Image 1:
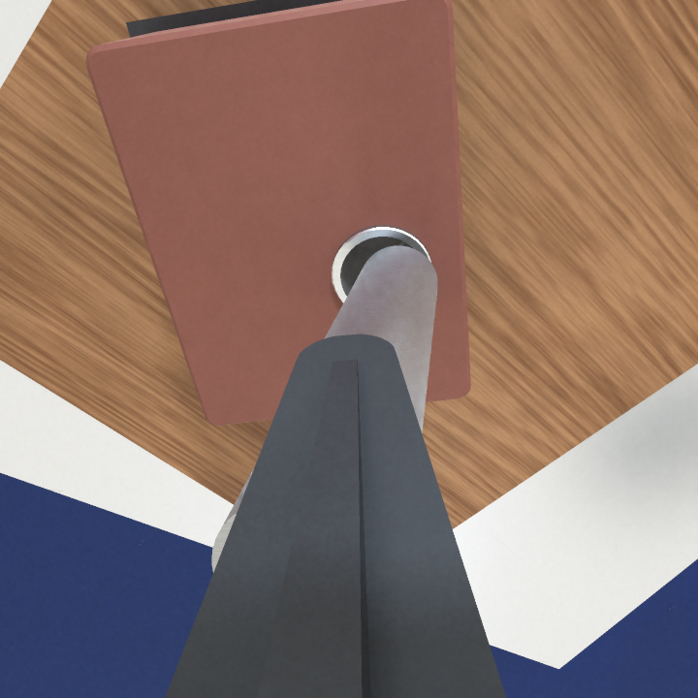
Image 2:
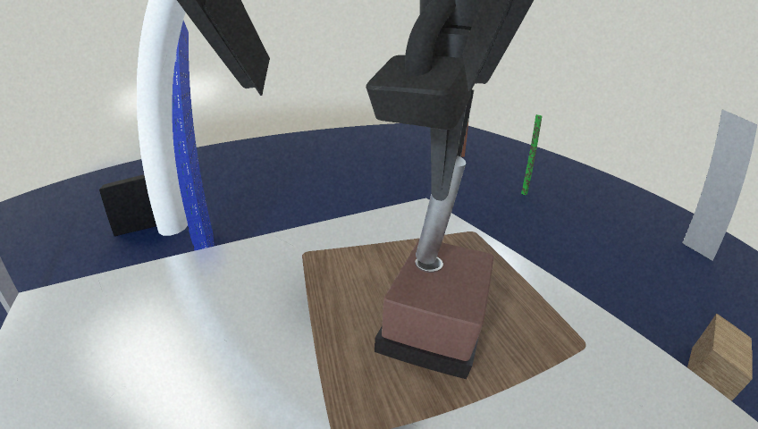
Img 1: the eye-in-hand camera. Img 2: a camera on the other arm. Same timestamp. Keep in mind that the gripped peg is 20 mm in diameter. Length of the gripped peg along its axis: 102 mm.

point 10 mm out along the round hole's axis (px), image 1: x=383, y=292
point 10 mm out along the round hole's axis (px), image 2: x=430, y=253
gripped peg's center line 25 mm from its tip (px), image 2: x=431, y=236
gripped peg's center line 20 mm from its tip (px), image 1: x=390, y=310
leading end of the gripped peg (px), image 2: x=426, y=256
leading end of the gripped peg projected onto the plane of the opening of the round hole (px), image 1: x=396, y=274
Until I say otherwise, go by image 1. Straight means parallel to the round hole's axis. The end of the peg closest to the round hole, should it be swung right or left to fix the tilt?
It should be swung left.
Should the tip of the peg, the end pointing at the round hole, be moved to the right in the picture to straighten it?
No
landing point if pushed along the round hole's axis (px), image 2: x=425, y=261
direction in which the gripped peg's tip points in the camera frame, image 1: [0.17, -0.39, 0.91]
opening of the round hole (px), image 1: x=382, y=276
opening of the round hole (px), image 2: x=429, y=262
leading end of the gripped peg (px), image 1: x=398, y=284
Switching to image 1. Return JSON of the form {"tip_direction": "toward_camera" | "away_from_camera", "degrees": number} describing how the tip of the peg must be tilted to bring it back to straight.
{"tip_direction": "toward_camera", "degrees": 9}
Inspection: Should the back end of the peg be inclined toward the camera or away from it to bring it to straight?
The back end should be inclined 9° away from the camera.
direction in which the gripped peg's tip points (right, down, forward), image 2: [-0.10, 0.78, 0.61]
